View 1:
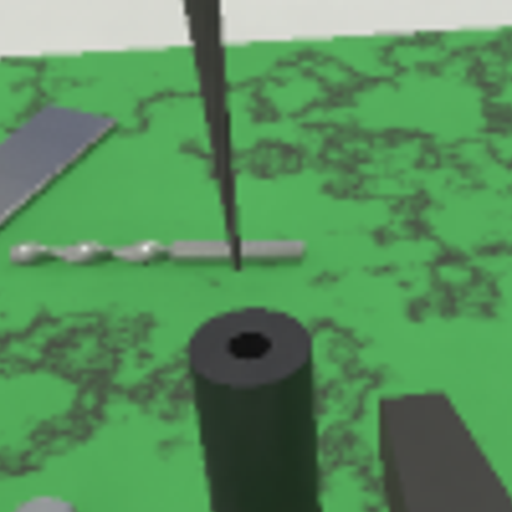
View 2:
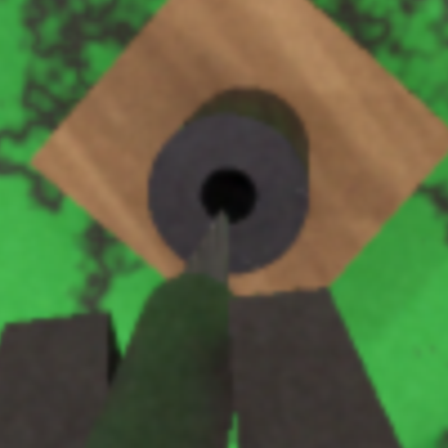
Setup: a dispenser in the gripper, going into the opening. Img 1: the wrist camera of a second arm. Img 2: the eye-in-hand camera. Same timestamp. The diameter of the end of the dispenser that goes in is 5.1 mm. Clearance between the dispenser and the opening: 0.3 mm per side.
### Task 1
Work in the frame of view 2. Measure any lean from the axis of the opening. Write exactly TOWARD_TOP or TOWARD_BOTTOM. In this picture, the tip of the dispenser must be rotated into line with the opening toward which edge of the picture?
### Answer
TOWARD_BOTTOM
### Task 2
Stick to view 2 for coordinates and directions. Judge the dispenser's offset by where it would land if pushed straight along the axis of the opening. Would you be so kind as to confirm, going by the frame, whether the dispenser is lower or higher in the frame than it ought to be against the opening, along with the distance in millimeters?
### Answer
Lower, 1.0 mm
